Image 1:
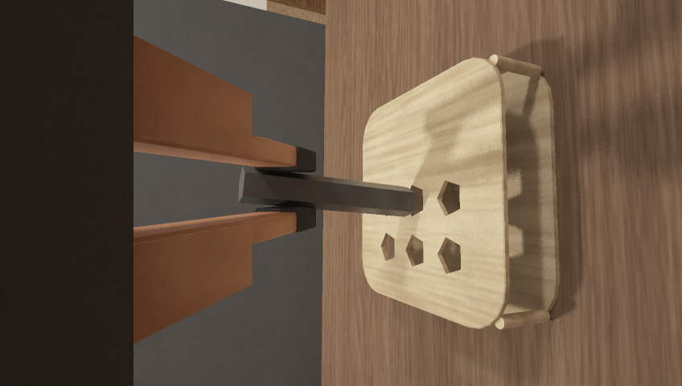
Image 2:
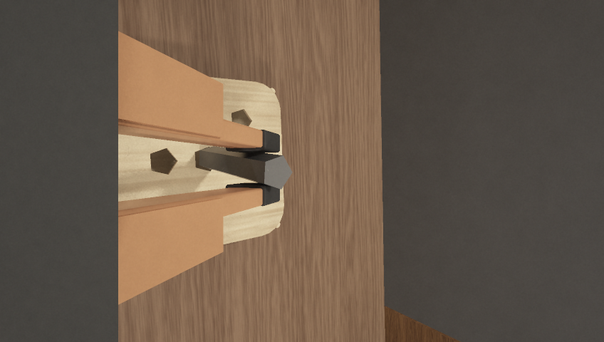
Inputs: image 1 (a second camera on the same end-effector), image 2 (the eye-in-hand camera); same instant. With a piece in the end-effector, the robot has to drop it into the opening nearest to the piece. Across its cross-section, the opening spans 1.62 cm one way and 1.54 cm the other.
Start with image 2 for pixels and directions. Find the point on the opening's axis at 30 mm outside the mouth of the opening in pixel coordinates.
[224, 160]
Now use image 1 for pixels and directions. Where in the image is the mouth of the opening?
[414, 200]
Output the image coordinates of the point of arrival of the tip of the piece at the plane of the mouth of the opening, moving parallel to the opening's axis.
[413, 202]
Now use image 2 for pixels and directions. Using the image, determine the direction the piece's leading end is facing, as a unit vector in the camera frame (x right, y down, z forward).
[-0.61, -0.10, 0.79]
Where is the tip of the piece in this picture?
[209, 157]
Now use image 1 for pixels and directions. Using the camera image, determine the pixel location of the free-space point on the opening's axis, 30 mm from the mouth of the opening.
[361, 198]
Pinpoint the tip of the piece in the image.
[408, 202]
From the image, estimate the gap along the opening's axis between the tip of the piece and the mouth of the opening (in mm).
3.0
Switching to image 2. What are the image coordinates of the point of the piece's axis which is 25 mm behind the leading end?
[225, 161]
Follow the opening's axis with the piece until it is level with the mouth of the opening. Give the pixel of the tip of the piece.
[207, 157]
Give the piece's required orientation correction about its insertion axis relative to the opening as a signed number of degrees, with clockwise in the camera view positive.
-4°
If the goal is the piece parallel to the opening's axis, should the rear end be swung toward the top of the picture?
yes
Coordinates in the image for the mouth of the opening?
[205, 159]
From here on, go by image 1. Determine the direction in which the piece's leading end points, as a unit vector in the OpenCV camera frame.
[0.91, 0.10, 0.41]
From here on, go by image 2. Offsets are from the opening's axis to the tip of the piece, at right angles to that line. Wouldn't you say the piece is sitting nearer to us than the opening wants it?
No
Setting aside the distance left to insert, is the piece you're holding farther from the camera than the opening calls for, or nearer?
Farther
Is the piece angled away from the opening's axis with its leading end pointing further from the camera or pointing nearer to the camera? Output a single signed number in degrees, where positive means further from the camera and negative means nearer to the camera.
0
